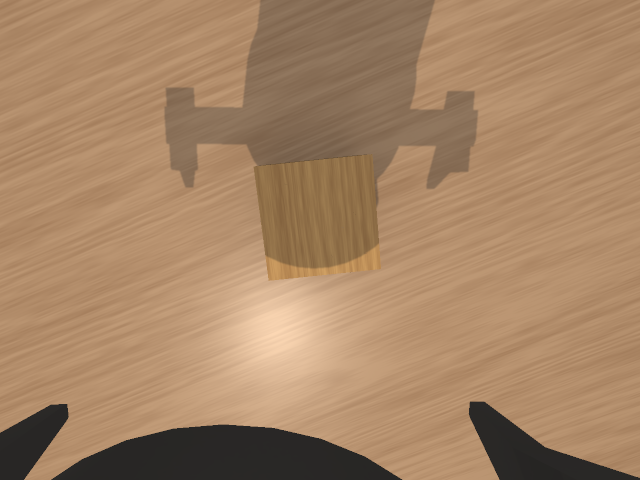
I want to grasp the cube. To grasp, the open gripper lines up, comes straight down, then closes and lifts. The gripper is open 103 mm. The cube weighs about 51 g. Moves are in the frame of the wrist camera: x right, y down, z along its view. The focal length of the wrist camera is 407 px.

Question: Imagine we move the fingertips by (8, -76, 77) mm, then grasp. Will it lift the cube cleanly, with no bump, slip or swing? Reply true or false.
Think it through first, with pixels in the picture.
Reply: Open fingertips: (193, 165) and (424, 167)
Their height above the table: 12 mm
Way in: clear.
The fingers overlap it by 32 mm from their tips.
Width at the pads: 45 mm
Once gripped, the pads press on it head-on.
Weight: about 51 g
Center of mass: (318, 211), 21 mm horizontally from the middle of where it's gripped
The pads can hold that.
Answer: true
